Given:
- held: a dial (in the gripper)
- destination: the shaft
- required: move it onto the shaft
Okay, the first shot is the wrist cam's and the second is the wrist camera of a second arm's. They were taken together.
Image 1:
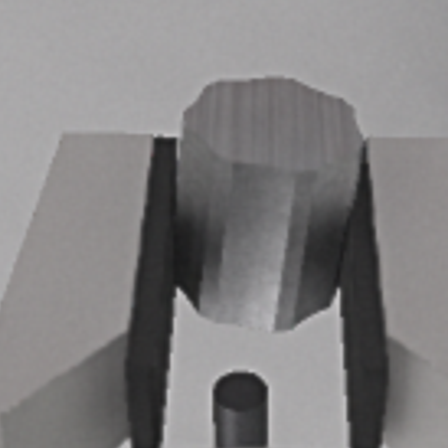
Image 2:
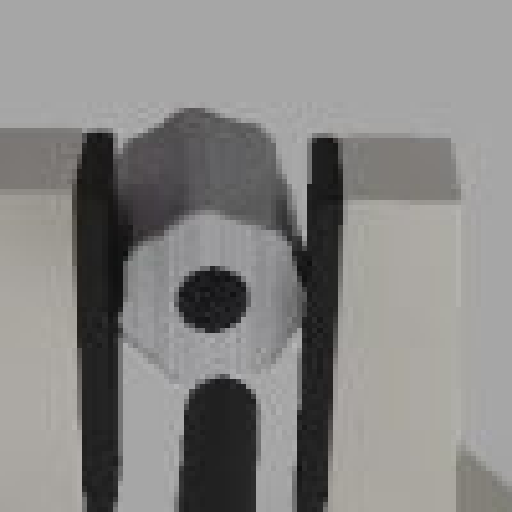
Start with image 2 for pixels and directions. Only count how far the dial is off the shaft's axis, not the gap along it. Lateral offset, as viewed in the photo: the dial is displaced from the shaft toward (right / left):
Left

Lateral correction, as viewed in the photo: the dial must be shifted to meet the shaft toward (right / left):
Right

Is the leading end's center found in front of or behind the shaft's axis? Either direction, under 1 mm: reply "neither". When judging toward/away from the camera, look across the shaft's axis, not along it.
In front

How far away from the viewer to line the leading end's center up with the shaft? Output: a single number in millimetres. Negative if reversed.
+3

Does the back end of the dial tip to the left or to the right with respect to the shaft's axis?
Left

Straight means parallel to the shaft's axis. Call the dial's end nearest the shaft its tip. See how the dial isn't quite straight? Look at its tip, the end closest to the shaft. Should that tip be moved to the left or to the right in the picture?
Left

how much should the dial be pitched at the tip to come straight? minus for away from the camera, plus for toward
+3°

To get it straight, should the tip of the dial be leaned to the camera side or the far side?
Lean it 3° to the camera side.
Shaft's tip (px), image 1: (240, 390)
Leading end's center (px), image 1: (253, 280)
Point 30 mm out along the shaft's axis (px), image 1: (241, 132)
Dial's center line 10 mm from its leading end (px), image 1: (265, 190)
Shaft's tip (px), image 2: (222, 409)
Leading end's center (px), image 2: (212, 300)
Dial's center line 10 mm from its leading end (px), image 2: (205, 236)
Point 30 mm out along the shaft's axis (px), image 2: (232, 230)
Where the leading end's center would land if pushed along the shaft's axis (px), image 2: (207, 375)
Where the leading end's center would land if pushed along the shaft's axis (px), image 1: (252, 370)
